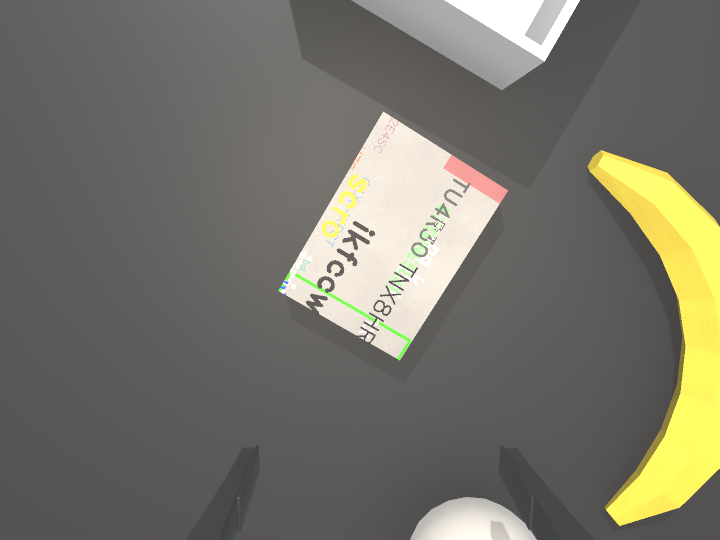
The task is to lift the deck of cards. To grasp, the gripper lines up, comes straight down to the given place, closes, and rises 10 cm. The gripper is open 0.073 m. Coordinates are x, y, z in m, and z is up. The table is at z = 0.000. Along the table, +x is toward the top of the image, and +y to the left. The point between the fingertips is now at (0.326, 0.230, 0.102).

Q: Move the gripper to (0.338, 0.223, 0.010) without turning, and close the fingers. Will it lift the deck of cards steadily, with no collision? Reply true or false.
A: false

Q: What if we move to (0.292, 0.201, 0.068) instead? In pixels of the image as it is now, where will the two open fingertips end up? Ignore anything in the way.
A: (355, 491) and (542, 491)

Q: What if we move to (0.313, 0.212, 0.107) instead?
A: (319, 509) and (562, 508)

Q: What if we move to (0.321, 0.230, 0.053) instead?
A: (282, 402) and (461, 403)
